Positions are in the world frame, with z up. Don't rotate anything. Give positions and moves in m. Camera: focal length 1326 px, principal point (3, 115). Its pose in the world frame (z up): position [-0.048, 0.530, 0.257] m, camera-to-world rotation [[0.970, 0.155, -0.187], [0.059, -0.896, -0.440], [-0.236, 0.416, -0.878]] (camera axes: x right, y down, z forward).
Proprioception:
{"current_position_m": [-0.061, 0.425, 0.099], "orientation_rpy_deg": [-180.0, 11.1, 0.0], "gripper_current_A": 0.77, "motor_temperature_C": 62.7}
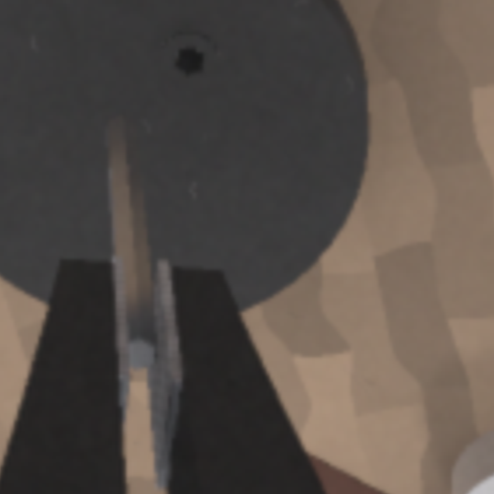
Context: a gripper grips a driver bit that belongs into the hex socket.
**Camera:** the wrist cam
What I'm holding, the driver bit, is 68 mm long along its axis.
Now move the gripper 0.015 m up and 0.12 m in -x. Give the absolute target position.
[-0.181, 0.425, 0.114]

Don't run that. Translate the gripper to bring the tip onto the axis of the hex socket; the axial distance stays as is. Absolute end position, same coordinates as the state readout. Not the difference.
[-0.053, 0.427, 0.099]
